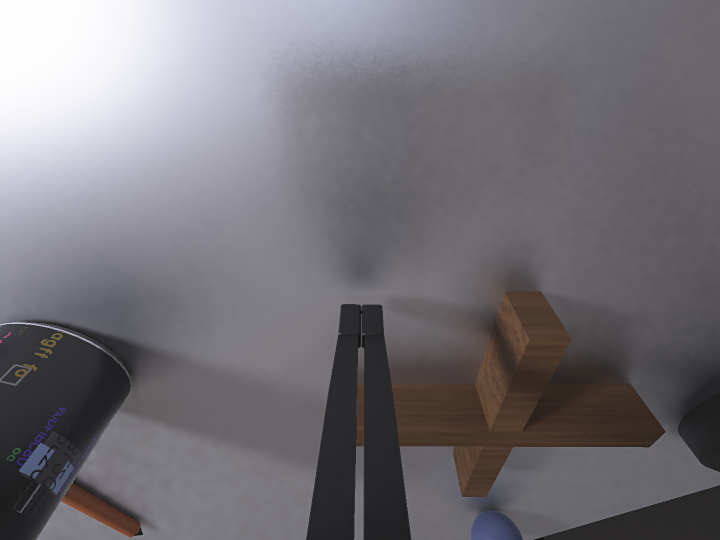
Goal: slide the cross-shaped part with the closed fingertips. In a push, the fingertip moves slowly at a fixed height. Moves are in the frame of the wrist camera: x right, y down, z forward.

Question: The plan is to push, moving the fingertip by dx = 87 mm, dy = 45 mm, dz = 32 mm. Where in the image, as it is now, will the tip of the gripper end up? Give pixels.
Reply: (523, 387)

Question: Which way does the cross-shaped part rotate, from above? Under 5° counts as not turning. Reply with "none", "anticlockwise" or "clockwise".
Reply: clockwise

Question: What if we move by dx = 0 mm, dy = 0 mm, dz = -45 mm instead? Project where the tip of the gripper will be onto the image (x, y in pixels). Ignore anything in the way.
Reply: (363, 330)
